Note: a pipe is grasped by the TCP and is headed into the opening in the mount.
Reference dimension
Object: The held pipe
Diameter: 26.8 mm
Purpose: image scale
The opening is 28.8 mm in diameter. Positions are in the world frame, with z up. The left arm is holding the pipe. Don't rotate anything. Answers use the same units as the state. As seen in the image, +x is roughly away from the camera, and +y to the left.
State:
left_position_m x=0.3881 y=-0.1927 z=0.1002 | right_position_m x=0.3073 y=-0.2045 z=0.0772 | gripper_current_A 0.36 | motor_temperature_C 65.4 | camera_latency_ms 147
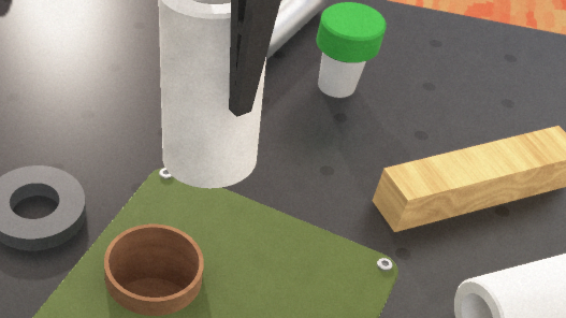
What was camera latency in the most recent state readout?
147 ms
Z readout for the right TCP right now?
0.0772 m
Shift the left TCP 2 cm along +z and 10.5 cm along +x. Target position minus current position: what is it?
x=0.1050 y=0.0000 z=0.0200
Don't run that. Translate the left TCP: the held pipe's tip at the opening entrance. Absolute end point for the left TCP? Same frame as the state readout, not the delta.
x=0.3778 y=-0.1787 z=0.0636
